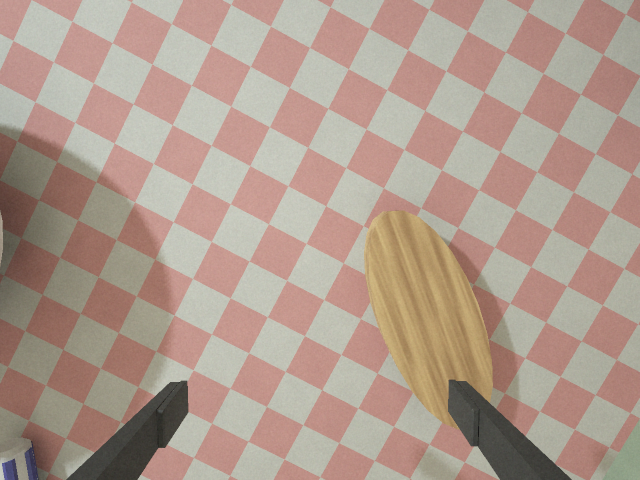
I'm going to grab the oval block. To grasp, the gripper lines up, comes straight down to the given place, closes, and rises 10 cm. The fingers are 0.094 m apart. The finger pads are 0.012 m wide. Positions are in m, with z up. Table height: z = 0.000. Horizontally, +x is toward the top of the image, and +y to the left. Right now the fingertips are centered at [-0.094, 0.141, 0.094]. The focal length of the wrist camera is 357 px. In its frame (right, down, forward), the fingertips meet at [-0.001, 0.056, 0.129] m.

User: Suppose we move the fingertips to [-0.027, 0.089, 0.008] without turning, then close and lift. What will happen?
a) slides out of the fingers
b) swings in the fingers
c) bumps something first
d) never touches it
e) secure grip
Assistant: a

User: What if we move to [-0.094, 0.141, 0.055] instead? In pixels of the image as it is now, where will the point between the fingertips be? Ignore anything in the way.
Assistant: [318, 352]

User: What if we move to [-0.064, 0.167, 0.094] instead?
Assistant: [246, 313]

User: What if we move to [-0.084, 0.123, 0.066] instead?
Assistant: [360, 341]
